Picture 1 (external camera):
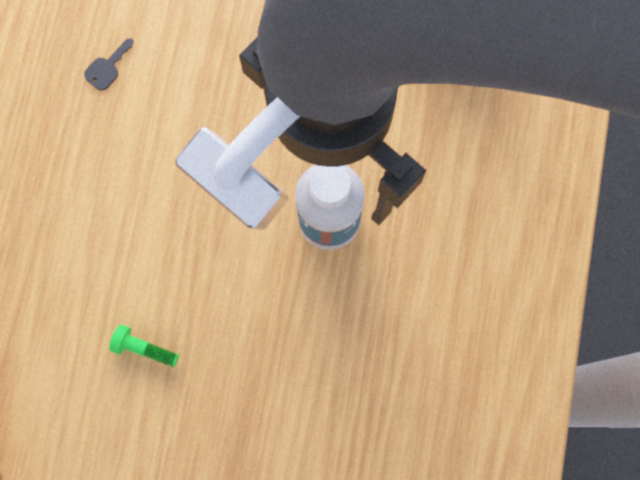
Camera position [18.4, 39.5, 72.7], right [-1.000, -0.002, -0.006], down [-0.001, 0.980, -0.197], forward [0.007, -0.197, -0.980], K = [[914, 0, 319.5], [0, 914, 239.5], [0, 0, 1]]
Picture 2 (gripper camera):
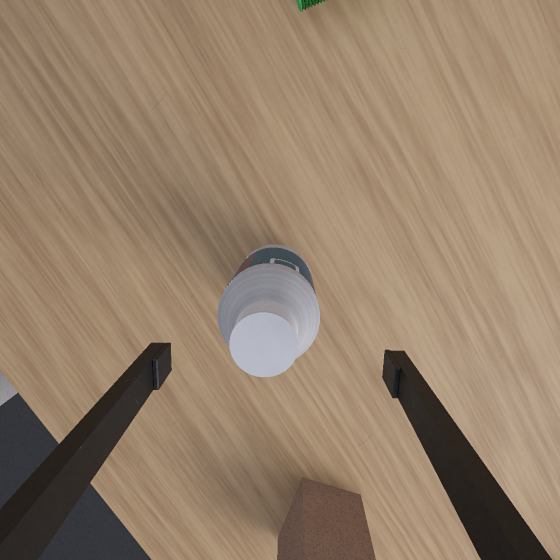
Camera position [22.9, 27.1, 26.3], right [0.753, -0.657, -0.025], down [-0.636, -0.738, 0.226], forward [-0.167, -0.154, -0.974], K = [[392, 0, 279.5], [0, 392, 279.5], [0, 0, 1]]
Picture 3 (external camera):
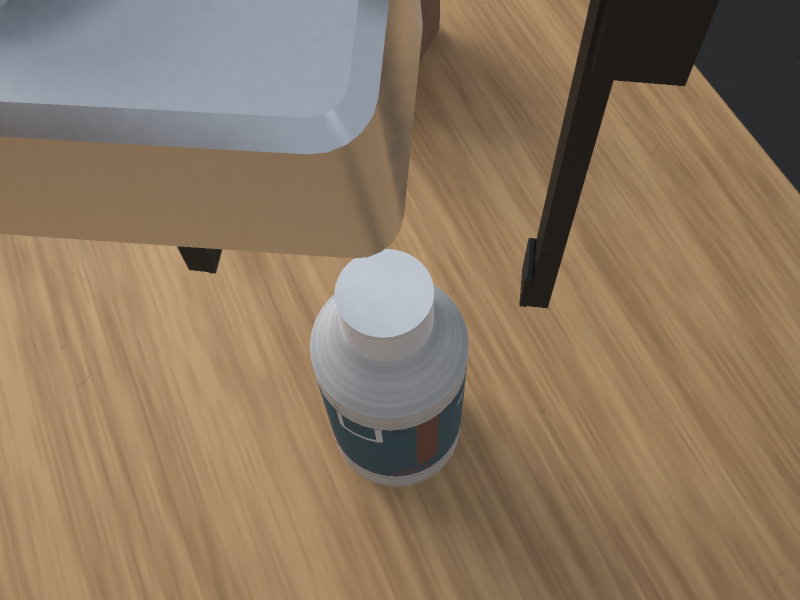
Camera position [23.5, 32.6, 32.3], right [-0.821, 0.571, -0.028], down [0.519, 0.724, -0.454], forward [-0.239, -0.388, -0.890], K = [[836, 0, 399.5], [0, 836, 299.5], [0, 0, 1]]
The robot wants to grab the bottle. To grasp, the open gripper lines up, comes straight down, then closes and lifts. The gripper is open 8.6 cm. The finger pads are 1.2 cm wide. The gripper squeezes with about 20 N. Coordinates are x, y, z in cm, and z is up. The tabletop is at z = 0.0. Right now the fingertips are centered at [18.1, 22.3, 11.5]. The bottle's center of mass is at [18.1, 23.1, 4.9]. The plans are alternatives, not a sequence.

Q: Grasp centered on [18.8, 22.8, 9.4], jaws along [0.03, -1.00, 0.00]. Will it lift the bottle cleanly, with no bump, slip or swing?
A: Yes

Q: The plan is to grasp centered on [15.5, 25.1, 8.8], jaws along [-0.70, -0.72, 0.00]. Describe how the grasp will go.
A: The fingers miss it, and close on air.

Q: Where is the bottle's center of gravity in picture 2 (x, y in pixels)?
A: [271, 300]
